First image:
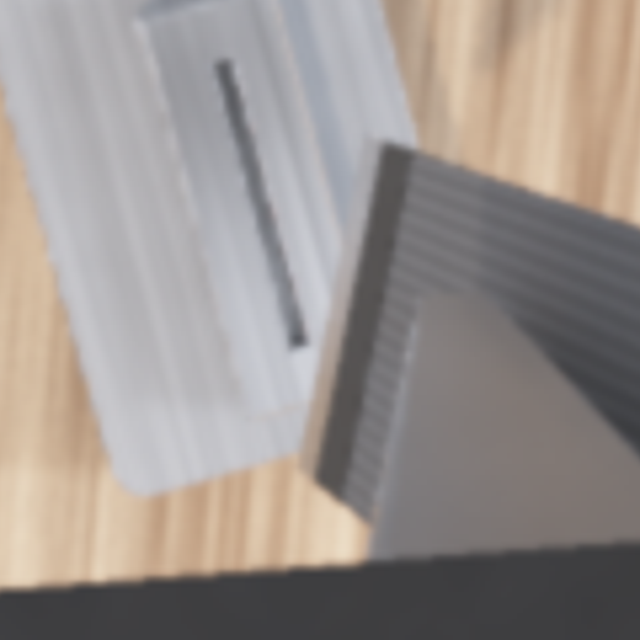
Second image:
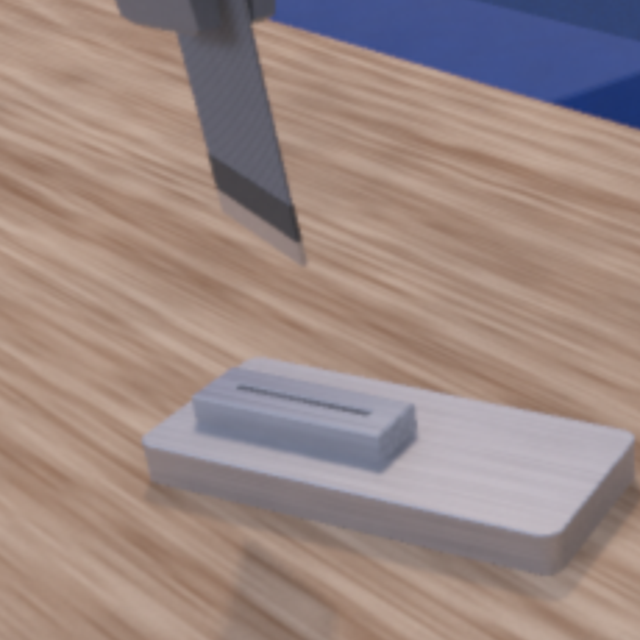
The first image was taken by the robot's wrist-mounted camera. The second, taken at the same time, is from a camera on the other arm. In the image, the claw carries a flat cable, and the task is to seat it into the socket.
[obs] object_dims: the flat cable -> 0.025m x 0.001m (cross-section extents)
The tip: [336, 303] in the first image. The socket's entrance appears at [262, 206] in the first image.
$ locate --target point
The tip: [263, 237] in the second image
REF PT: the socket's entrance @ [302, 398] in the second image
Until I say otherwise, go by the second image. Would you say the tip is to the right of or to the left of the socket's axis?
Left
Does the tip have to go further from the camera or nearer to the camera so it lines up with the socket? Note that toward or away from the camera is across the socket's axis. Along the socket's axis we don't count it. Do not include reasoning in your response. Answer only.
Nearer
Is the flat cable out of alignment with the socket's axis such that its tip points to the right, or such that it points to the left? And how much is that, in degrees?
Right, 4 degrees
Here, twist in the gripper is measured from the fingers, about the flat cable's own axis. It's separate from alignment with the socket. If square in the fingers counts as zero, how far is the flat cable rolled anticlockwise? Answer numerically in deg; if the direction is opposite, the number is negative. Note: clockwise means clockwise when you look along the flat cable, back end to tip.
-15
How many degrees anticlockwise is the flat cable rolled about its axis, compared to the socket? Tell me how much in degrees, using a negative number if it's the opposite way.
-27
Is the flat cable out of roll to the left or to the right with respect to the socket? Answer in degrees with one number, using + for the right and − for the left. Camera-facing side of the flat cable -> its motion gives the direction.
-27
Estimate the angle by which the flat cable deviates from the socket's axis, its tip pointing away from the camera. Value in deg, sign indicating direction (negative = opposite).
+5
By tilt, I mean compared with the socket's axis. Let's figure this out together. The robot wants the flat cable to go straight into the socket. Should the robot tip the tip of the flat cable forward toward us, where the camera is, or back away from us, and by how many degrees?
Forward toward us, 5 degrees.
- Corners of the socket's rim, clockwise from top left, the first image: [213, 63], [231, 58], [310, 346], [292, 351]
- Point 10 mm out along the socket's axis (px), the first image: [283, 228]
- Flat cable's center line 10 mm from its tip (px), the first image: [381, 329]
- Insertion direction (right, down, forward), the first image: [-0.04, -0.16, 0.99]
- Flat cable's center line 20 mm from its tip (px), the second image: [233, 115]
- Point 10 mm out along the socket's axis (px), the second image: [293, 344]
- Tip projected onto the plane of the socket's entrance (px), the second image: [290, 396]
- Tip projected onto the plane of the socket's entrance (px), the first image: [269, 233]
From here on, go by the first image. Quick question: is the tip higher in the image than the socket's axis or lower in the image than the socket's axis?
Lower
